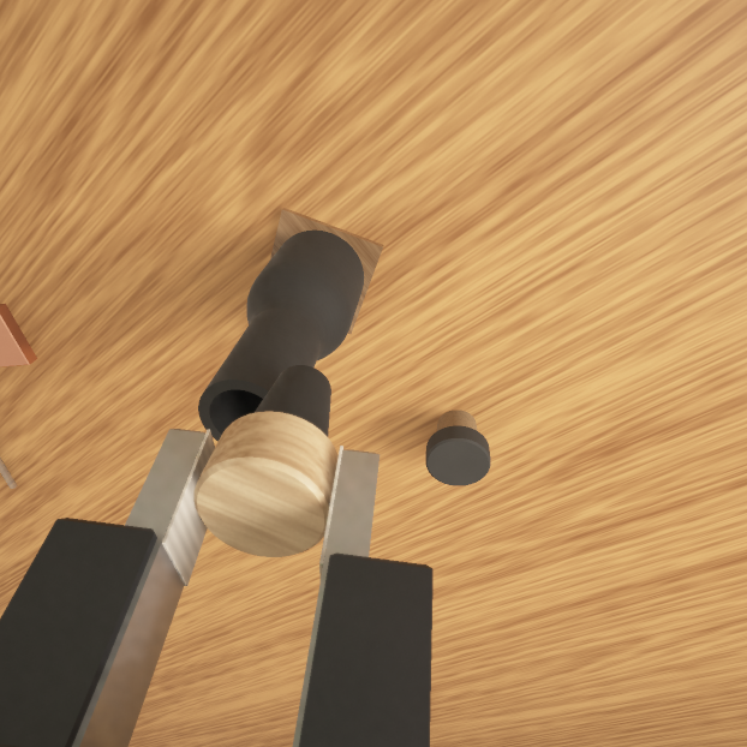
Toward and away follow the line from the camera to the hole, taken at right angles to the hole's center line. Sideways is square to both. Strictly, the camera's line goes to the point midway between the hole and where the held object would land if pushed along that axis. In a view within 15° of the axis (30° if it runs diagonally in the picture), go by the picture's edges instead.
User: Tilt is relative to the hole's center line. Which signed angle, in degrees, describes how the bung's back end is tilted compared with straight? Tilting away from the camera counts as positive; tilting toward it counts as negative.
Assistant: -2°

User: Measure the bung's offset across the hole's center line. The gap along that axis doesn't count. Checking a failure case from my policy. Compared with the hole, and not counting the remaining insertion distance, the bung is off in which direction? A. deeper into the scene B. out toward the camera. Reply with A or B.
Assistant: B

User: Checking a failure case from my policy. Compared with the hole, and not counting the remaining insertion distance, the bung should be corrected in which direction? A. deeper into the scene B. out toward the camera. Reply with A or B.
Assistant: A

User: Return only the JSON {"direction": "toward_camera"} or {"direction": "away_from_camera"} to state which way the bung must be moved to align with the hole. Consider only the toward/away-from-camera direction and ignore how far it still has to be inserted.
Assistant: {"direction": "away_from_camera"}

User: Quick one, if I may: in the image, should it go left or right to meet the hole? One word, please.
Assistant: left

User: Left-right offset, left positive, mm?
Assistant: -11.7 mm

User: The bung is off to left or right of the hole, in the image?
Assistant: Right
